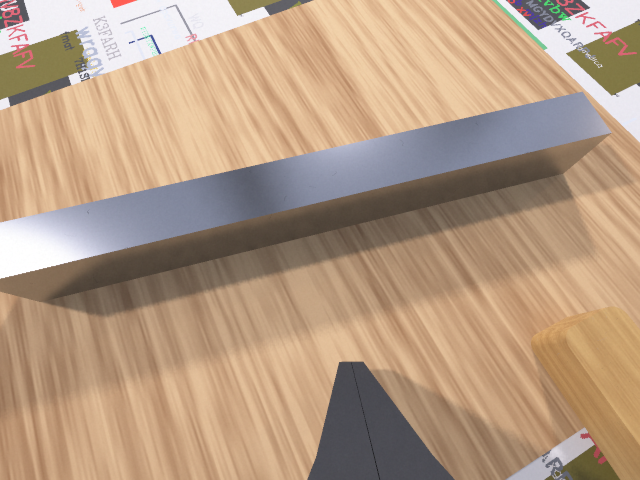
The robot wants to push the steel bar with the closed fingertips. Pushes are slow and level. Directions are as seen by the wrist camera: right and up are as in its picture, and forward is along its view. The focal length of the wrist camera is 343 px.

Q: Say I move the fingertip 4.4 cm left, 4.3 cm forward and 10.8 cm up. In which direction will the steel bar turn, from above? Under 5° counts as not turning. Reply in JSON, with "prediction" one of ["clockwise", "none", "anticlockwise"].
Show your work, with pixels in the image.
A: The push goes from [350, 366] to [254, 117].
In the image, it goes mostly up.
The center of mass is at [311, 196]. Projected to the push's height, it's at [312, 202].
The push's line passes left of the center of mass.
Pushing up, left of the center of mass, turns it clockwise.
Answer: {"prediction": "clockwise"}

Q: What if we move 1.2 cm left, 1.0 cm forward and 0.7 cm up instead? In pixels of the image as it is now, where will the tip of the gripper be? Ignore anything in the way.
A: [318, 339]

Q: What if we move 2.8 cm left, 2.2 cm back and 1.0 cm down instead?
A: [266, 424]

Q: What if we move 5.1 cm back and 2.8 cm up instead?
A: [371, 327]
